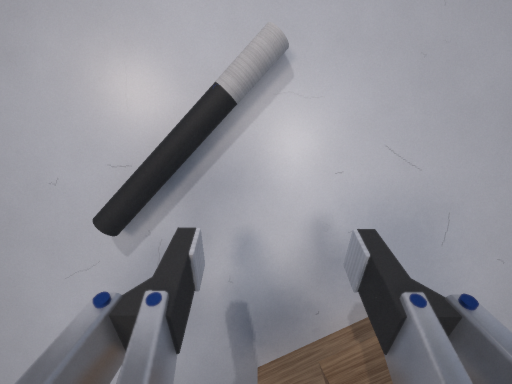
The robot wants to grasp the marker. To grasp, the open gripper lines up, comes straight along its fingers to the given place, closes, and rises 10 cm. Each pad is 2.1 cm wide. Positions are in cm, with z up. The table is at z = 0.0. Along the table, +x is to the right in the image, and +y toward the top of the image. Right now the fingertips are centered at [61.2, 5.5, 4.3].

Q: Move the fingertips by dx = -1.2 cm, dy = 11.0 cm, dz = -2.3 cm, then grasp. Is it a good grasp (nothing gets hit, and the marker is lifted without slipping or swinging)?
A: No.
